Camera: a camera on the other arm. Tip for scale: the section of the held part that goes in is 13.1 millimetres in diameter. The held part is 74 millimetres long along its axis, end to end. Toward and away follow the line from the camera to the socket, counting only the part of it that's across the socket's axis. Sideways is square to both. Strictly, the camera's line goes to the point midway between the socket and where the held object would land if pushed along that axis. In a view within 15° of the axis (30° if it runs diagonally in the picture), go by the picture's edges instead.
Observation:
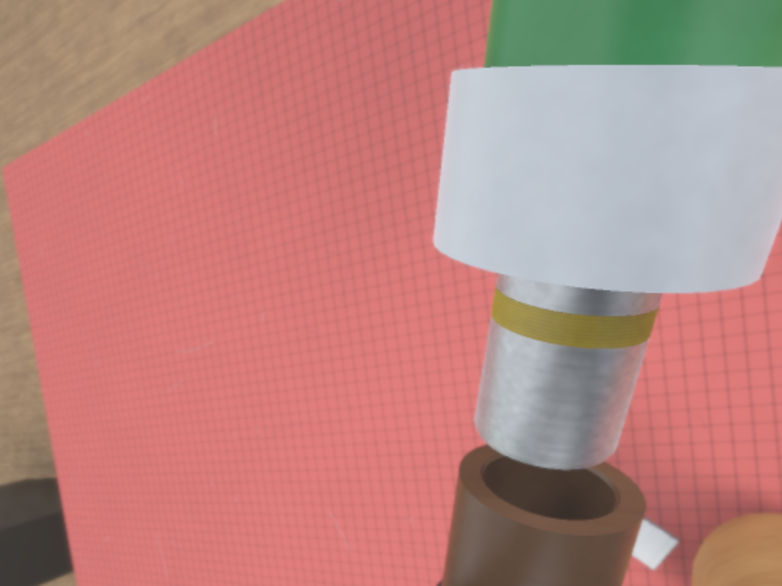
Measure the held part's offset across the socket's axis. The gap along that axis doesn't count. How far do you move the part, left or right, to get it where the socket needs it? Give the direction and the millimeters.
1.5 mm right
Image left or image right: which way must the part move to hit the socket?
Image right
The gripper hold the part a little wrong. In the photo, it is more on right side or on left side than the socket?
Left side
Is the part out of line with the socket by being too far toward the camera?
Yes
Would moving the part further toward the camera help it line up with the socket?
No
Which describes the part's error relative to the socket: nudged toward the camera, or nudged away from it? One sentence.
It's nudged toward the camera.
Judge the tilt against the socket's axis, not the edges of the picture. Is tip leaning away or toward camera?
away
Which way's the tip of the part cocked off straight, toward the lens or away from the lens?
Away
